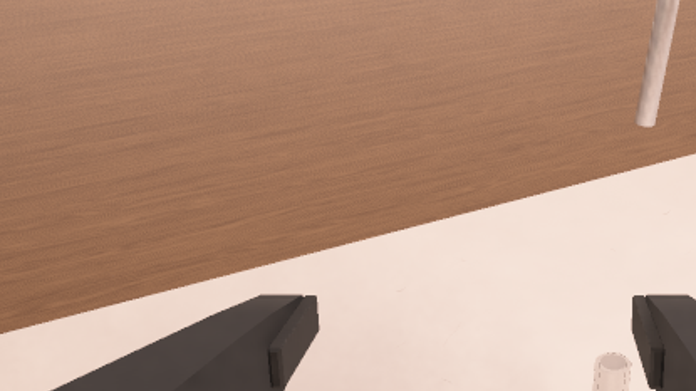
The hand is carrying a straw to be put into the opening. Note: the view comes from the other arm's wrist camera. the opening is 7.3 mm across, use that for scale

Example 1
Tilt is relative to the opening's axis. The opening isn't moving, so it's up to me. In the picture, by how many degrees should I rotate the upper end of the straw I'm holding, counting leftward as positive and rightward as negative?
5°
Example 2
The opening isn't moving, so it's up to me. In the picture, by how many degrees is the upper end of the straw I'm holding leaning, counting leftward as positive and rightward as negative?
-5°
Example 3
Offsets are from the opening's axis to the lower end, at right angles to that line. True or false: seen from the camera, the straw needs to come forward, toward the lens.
True
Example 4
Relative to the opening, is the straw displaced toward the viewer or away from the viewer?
Away from the viewer
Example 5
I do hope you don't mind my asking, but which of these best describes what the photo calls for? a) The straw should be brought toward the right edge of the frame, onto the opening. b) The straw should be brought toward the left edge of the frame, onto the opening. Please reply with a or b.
b
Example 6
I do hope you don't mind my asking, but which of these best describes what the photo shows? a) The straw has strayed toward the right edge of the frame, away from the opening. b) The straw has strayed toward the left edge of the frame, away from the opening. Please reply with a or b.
a
